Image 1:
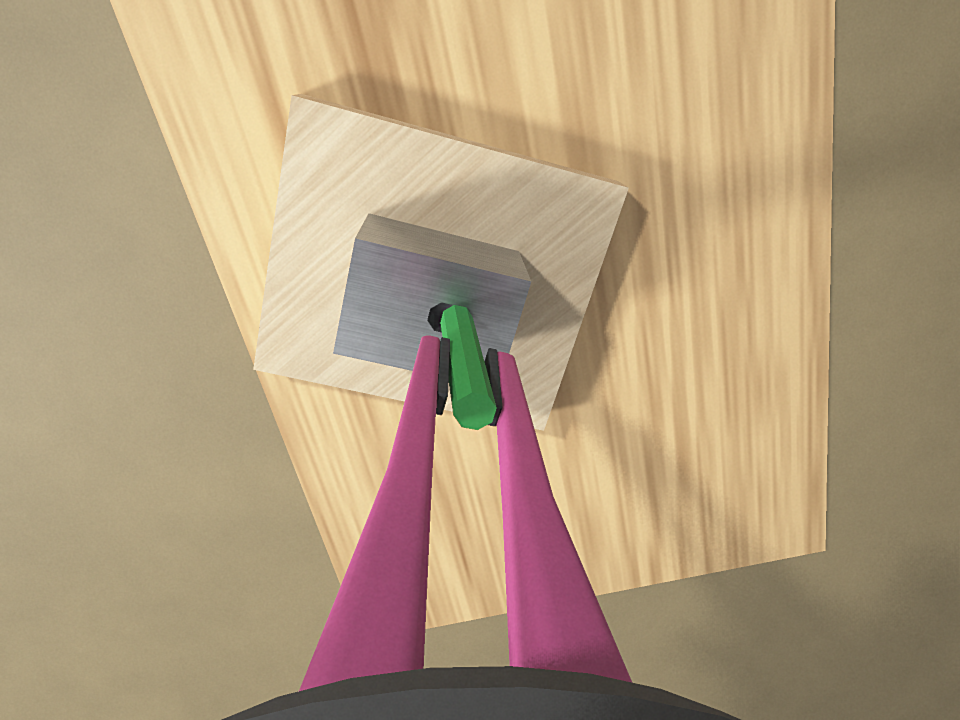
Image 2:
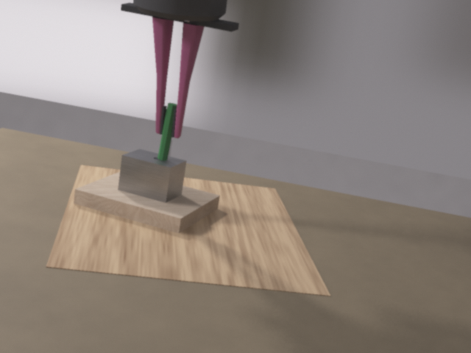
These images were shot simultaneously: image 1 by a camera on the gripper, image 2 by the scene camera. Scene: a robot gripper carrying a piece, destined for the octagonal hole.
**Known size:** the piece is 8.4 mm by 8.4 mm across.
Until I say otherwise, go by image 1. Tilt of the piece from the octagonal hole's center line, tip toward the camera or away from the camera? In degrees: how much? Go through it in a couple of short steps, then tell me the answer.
If it were straight, the piece would be seen about 21° from end-on
It's seen about 22° from end-on
Its tail end leans 22 - 21 = 1° away from the camera, so its tip points toward the camera
Final answer: 1° toward

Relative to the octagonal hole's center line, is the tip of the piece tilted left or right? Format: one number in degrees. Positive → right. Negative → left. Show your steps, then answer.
Tip at (456, 319)
50 mm back along its center line: (474, 407)
If it were straight, that would be at (460, 403)
The difference has a component of 13.4 px right
At about 4.77 px/mm, that's 13.4 / 4.77 = 2.8 mm
Its tail end leans asin(2.8 / 50) = 3° that way, so its tip points left
Final answer: -3
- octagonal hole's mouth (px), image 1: (443, 318)
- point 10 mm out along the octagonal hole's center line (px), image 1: (443, 331)
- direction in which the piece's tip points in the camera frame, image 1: [-0.11, -0.42, 0.90]
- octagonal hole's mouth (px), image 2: (158, 158)
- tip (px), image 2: (162, 159)
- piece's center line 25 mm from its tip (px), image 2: (167, 132)
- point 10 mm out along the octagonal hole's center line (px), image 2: (160, 148)
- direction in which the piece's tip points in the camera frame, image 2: [-0.21, 0.94, 0.28]
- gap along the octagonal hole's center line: 0.4 mm
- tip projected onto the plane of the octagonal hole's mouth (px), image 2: (162, 159)
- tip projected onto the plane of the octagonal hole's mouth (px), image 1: (456, 319)

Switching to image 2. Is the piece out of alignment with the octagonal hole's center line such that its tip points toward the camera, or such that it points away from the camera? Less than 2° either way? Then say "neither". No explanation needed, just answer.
neither

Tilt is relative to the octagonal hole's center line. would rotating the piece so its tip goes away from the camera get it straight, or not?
no
